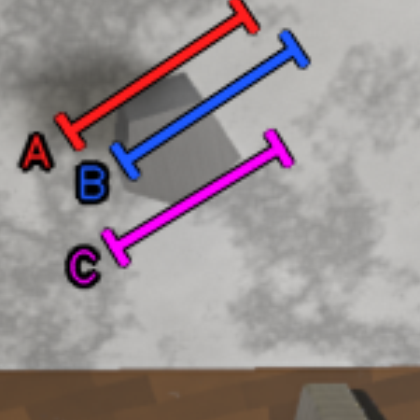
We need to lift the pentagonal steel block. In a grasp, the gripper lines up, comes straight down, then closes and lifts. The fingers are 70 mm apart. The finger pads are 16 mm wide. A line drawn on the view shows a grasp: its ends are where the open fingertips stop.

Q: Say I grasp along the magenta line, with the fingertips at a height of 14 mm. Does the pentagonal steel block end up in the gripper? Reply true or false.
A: false
